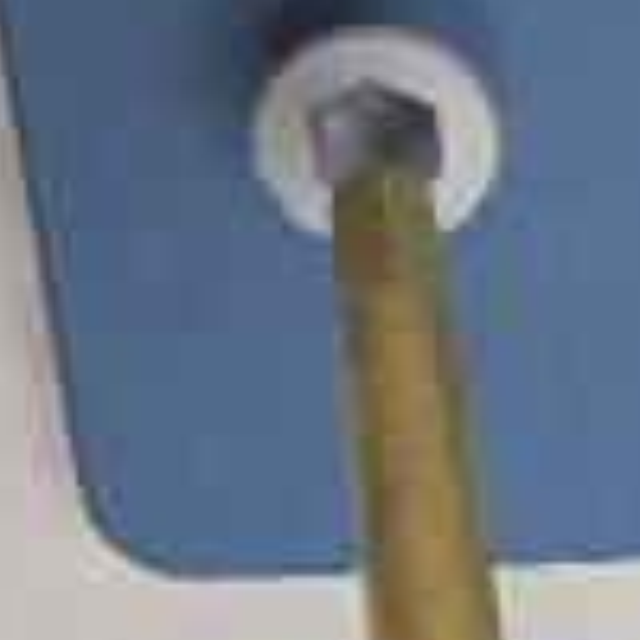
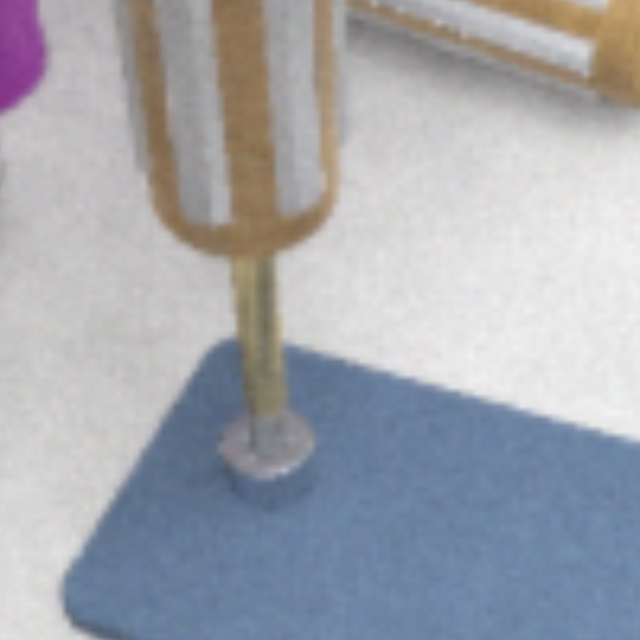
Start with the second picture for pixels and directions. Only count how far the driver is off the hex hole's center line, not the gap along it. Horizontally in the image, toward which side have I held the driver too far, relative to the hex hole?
The right.

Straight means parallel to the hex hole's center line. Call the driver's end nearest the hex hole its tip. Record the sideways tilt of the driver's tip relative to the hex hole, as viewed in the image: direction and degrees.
Left, 3°

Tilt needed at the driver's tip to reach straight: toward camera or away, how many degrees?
Toward, 8°
